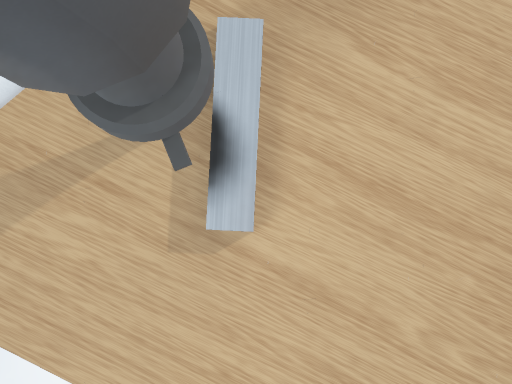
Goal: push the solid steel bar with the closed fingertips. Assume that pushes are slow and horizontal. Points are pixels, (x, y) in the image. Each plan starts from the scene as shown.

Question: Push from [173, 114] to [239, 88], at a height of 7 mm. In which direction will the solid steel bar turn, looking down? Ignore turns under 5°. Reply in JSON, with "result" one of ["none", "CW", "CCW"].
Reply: {"result": "CW"}

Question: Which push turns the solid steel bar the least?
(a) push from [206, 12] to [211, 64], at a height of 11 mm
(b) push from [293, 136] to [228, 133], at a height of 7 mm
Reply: (a)

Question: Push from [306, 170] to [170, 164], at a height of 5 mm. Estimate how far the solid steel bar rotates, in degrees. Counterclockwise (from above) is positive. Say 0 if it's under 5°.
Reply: -45

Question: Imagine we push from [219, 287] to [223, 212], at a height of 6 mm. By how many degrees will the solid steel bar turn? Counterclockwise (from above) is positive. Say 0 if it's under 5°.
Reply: 0

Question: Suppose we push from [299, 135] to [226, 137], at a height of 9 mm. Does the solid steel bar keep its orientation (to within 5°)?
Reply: No.

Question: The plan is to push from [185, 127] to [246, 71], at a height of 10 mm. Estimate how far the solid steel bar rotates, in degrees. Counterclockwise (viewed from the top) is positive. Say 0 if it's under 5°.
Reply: -18
